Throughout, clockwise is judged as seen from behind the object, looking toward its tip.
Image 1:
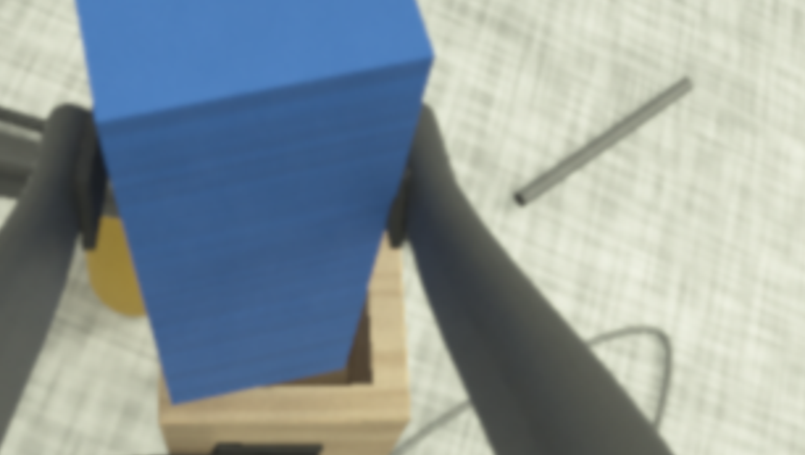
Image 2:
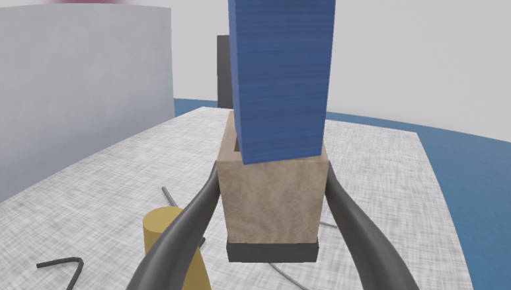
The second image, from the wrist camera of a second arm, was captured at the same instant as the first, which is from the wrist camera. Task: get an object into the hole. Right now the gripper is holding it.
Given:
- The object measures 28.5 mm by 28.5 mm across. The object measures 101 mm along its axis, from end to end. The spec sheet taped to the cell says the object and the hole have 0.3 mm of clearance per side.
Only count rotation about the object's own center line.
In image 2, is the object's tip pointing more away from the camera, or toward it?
away
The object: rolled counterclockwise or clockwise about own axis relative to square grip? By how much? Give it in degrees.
12° counterclockwise
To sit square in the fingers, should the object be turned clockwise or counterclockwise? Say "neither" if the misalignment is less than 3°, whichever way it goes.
clockwise
